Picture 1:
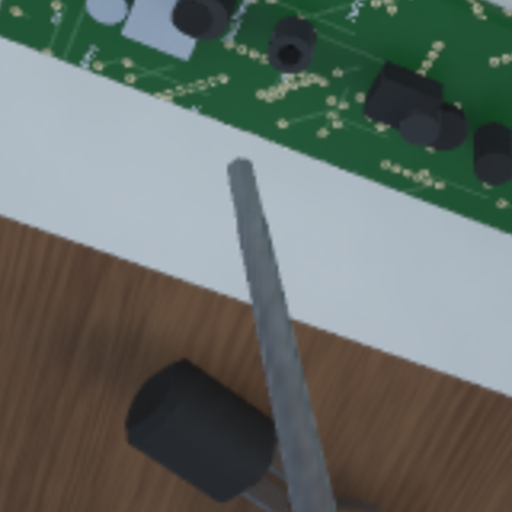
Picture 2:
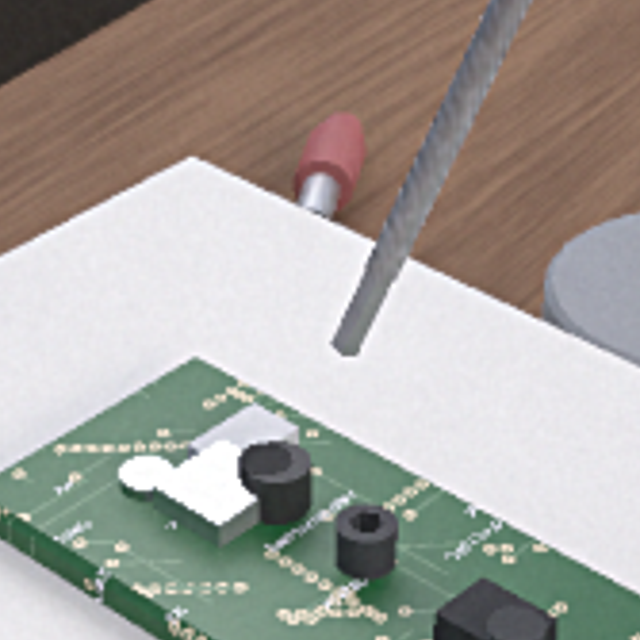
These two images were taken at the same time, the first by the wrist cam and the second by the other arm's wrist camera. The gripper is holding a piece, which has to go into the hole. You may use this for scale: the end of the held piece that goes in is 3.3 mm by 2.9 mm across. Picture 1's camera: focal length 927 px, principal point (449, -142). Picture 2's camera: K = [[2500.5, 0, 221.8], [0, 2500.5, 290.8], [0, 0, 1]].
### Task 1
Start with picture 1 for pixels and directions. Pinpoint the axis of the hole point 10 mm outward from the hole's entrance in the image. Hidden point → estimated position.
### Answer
(276, 100)
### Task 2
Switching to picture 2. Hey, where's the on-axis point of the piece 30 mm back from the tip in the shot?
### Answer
(459, 108)
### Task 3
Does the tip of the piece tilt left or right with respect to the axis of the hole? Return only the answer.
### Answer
Left
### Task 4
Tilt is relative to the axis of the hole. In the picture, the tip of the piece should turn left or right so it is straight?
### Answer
right
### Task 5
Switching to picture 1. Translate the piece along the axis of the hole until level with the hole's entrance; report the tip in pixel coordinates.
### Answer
(272, 59)
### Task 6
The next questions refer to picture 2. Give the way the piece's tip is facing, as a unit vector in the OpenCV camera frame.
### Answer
[-0.32, 0.74, 0.59]
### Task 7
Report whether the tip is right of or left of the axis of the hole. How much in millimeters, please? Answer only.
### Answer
Left, 3 mm
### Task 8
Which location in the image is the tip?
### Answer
(344, 347)
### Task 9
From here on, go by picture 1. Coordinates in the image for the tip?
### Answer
(239, 167)
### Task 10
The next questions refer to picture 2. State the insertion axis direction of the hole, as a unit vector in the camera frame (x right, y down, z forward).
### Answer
[0.01, 0.84, 0.54]
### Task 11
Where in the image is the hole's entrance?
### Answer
(366, 522)
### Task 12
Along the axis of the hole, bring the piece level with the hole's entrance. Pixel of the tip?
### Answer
(342, 522)
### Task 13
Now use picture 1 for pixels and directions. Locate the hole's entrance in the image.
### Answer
(289, 55)
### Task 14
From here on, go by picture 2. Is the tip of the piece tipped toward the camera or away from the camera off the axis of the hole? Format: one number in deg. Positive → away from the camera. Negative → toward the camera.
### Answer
+4
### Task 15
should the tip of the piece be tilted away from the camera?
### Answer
no
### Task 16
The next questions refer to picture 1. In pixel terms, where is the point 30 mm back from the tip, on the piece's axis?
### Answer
(285, 378)
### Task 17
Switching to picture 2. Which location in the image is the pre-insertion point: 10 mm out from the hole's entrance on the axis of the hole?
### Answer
(368, 444)
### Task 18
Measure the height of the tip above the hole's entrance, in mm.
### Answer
22 mm
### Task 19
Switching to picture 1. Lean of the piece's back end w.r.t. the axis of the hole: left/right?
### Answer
Right
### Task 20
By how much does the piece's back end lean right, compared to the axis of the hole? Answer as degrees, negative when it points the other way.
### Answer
+19
